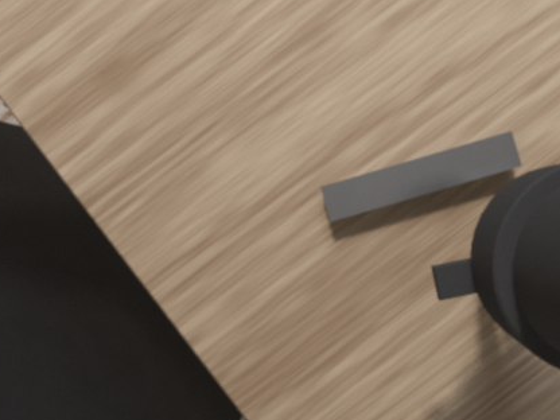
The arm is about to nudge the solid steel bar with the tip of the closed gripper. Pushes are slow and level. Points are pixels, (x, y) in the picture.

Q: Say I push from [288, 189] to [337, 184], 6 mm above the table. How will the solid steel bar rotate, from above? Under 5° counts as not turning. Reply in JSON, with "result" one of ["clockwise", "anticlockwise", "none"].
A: {"result": "none"}
